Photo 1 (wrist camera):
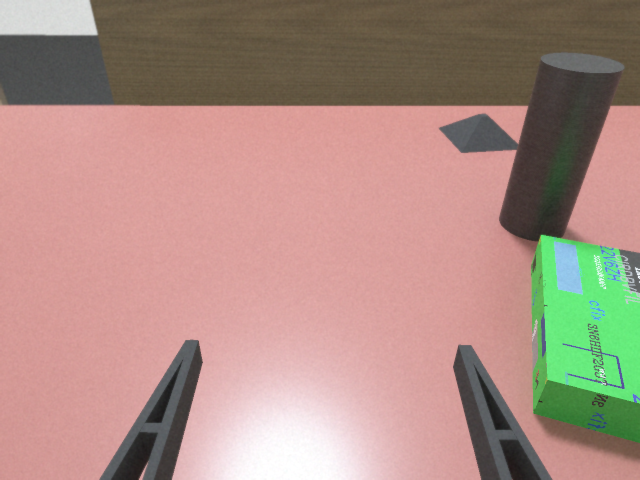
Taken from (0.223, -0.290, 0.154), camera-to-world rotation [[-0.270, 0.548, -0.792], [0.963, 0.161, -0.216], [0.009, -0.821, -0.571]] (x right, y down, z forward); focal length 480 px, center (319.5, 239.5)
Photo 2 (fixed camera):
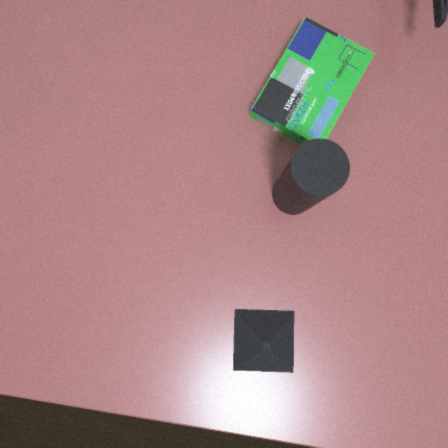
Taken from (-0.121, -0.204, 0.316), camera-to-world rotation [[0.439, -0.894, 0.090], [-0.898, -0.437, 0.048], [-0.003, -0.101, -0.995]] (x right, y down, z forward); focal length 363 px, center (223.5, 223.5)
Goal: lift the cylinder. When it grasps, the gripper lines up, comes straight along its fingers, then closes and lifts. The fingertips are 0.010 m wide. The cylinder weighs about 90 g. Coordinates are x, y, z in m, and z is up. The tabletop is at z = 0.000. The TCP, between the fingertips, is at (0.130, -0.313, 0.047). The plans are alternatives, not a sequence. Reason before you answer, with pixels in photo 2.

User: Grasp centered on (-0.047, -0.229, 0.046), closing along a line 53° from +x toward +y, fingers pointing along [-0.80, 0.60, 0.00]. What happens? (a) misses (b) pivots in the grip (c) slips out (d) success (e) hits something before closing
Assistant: Open fingertips: (274, 144) and (321, 229)
Their height above the table: 0.046 m
Way in: clear.
The fingers overlap it by 0.024 m from their tips.
Width at the pads: 0.036 m
Once gripped, the pads press on it head-on.
Weight: about 90 g
Center of mass: (304, 182)
The pads can hold that.
Answer: d

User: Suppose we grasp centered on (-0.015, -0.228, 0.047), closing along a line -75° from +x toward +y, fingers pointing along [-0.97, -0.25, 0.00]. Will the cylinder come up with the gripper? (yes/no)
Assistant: Open fingertips: (265, 139) and (361, 157)
Their height above the table: 0.047 m
Way in: clear.
Between the pads: nothing. They close 0.009 m short of it.
Answer: no

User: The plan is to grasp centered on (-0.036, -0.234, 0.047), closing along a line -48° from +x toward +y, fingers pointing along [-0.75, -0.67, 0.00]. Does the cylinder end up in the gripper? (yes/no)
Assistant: Open fingertips: (263, 190) and (357, 164)
Their height above the table: 0.047 m
Way in: clear.
The fingers overlap it by 0.016 m from their tips.
Width at the pads: 0.036 m
Once gripped, the pads press on it about 10° from head-on.
Weight: about 90 g
Center of mass: (304, 182)
The pads can hold that.
Answer: yes

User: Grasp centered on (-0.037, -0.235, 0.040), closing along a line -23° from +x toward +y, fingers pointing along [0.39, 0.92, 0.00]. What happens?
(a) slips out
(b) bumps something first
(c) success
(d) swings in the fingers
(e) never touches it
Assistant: Open fingertips: (272, 211) and (343, 149)
Their height above the table: 0.040 m
Way in: clear.
The fingers overlap it by 0.018 m from their tips.
Width at the pads: 0.036 m
Once gripped, the pads press on it head-on.
Weight: about 90 g
Center of mass: (304, 182)
The pads can hold that.
Answer: c

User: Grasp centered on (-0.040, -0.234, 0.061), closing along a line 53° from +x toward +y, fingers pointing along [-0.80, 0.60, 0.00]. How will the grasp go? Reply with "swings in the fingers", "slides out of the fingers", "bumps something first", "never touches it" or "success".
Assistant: Open fingertips: (287, 132) and (337, 223)
Their height above the table: 0.061 m
Way in: clear.
The fingers overlap it by 0.016 m from their tips.
Width at the pads: 0.036 m
Once gripped, the pads press on it about 10° from head-on.
Weight: about 90 g
Center of mass: (304, 182)
The pads can hold that.
Answer: success
